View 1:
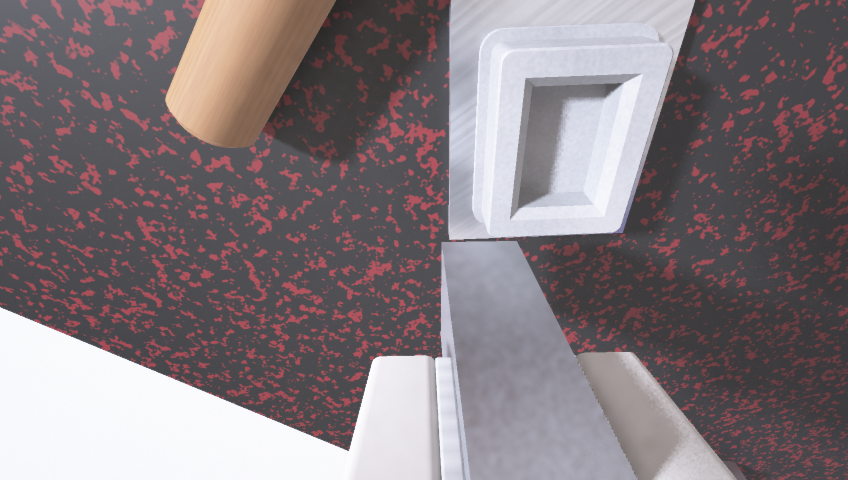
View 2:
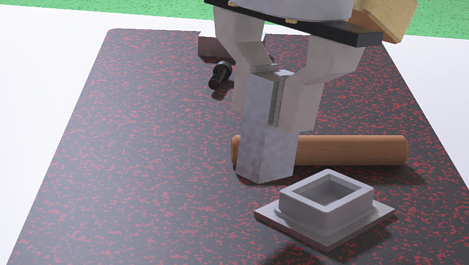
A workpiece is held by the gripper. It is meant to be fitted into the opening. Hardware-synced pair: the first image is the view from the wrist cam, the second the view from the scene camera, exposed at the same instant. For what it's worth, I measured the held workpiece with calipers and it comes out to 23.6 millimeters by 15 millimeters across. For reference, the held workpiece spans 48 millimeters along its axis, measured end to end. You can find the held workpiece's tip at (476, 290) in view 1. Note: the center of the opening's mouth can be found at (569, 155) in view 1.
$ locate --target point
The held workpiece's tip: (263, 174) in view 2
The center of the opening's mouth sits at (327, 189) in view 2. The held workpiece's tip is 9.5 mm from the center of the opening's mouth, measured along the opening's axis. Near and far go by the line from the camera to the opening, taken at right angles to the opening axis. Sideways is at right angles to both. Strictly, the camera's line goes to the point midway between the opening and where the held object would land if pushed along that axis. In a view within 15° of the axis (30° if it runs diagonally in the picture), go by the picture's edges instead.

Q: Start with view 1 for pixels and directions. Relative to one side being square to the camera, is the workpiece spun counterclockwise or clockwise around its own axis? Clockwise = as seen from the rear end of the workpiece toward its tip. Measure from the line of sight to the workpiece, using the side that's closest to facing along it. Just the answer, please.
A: clockwise
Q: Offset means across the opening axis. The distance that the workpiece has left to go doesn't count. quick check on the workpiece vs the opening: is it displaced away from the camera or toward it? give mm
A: away from the camera, 15.8 mm
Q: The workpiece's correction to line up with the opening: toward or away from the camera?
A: Toward
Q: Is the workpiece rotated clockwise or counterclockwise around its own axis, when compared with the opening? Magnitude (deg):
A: clockwise, 1°
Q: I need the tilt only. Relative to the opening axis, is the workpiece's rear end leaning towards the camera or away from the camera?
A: towards
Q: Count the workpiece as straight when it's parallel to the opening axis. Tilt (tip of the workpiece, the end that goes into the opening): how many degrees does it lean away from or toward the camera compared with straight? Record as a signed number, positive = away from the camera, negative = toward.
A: 7°
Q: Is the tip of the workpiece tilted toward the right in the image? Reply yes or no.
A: no
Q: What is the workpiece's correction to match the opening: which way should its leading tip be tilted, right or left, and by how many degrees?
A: Right, 3 degrees
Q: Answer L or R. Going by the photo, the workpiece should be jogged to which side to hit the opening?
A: R
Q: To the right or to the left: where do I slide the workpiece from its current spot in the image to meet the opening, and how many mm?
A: To the right, 27.5 mm
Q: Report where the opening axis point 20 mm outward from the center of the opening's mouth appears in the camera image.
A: (612, 205)
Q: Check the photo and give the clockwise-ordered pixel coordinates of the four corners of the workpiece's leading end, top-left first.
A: (441, 241), (516, 240), (506, 333), (440, 334)
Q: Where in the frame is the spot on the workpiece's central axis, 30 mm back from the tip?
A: (504, 408)
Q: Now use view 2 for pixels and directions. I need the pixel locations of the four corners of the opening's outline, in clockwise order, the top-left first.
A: (297, 191), (329, 175), (357, 187), (324, 203)
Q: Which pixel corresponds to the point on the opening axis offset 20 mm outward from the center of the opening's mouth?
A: (330, 151)
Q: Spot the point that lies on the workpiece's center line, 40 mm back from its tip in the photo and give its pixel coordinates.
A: (276, 92)
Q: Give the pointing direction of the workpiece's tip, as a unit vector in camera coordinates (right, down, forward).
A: [-0.13, 0.95, 0.30]
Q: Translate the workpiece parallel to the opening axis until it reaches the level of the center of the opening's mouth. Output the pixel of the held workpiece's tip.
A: (262, 192)
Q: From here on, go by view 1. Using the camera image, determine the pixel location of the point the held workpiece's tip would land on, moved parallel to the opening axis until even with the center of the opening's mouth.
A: (470, 263)
